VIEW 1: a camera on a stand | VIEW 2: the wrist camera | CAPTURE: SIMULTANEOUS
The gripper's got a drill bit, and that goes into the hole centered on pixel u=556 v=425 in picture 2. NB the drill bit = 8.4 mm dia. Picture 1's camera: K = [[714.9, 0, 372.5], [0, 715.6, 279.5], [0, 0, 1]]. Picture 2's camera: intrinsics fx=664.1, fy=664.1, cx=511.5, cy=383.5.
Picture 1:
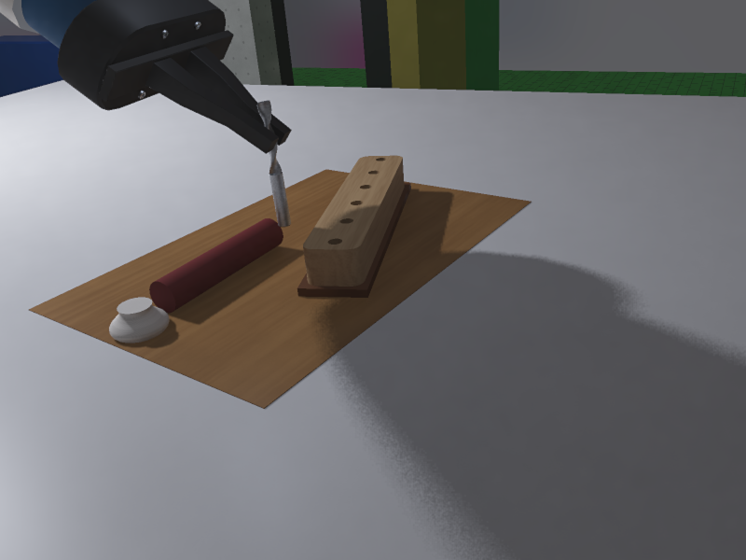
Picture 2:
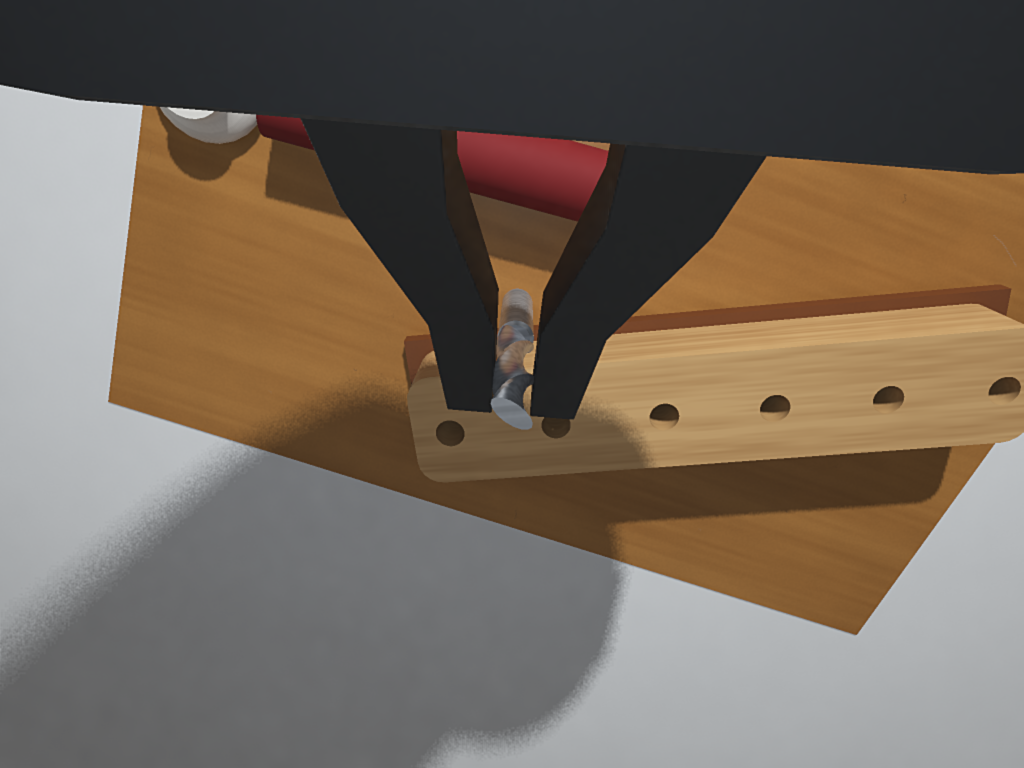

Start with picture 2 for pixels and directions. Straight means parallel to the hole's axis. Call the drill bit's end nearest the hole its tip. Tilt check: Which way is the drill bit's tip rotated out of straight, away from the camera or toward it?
The tip is rotated 2° away from the camera.
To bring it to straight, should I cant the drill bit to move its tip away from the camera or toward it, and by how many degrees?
Tip toward the camera, 2°
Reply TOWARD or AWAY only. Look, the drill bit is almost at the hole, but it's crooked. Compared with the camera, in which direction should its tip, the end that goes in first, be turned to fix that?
TOWARD
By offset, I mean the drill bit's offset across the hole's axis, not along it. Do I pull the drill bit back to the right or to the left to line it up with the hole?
right
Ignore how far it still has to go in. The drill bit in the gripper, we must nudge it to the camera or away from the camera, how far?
Away from the camera, 38.1 mm.
